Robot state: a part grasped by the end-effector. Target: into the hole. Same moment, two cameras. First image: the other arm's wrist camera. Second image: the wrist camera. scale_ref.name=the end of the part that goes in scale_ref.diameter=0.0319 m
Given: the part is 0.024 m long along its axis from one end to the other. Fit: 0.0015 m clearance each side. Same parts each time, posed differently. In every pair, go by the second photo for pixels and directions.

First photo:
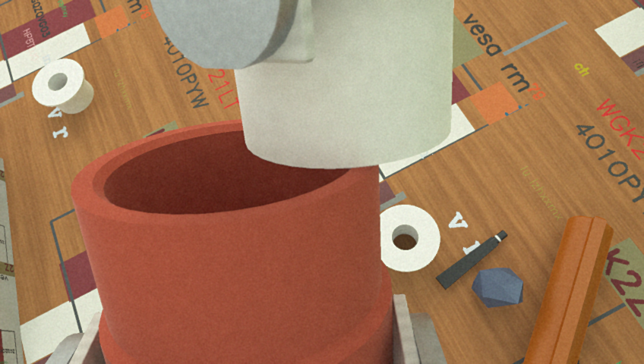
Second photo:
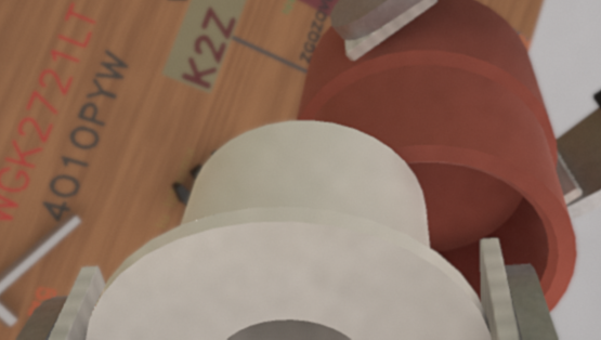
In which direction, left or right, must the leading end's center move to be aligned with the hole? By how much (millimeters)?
16.8 mm right
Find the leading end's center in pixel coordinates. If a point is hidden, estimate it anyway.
(308, 216)
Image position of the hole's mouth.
(427, 263)

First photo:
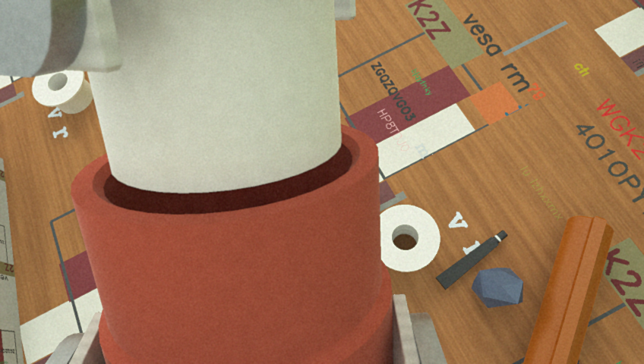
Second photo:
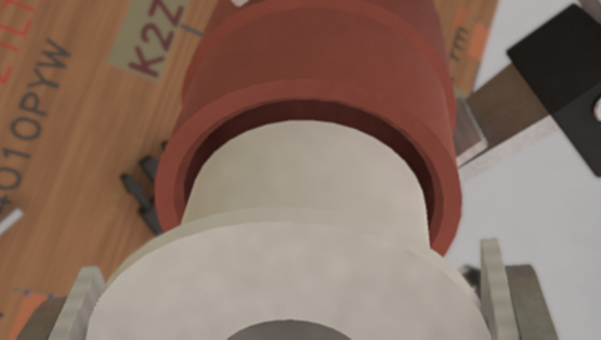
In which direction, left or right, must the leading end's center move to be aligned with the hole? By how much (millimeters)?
0.0 mm
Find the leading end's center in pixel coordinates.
(308, 216)
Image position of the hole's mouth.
(309, 209)

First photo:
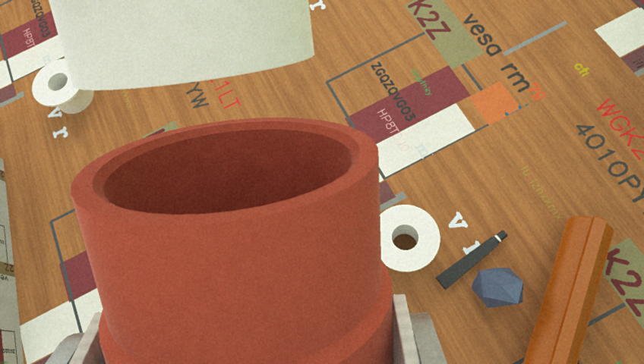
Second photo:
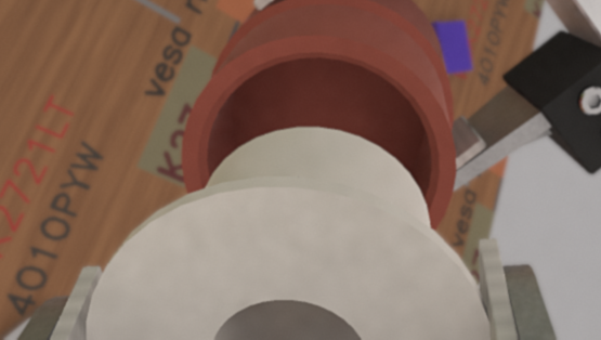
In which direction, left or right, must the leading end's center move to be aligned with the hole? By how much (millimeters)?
1.2 mm left
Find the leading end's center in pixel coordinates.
(314, 231)
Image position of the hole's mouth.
(318, 168)
